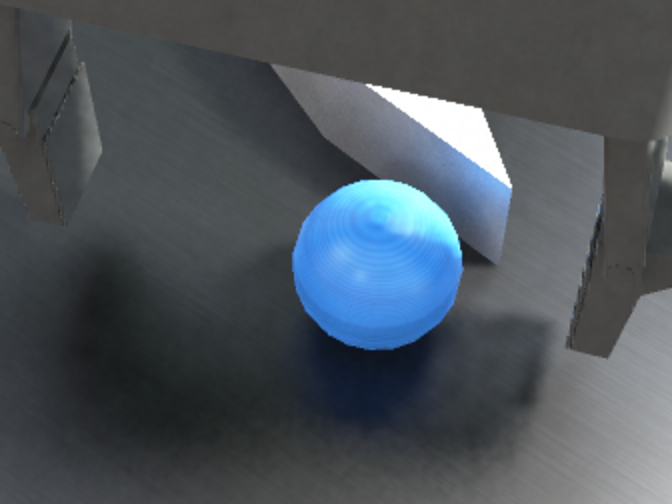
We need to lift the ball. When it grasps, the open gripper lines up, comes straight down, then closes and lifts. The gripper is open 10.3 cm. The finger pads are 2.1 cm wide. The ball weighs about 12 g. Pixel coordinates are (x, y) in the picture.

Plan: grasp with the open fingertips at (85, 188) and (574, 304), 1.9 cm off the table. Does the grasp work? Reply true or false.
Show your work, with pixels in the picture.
Way in: clear.
The fingers overlap it by 1.5 cm from their tips.
Width at the pads: 3.3 cm
Once gripped, the pads press on it about 10° from head-on.
Weight: about 12 g
Center of mass: (377, 264), 0.0 cm horizontally from the middle of where it's gripped
The pads can hold that.
Answer: true
